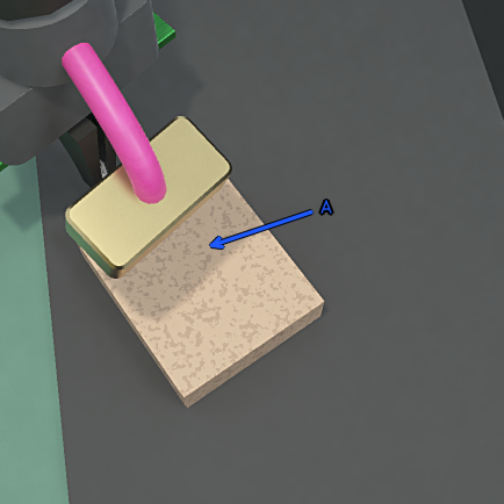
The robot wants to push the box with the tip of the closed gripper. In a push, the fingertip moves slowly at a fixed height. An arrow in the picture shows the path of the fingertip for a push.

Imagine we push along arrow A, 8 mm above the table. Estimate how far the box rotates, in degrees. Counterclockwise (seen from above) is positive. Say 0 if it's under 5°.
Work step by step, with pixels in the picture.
The push goes from (311, 212) to (212, 245).
In the picture, it goes mostly left.
The center of mass is at (199, 278).
The push's line passes above the center of mass.
Pushing left, above the center of mass, turns it counterclockwise.
Answer: 15
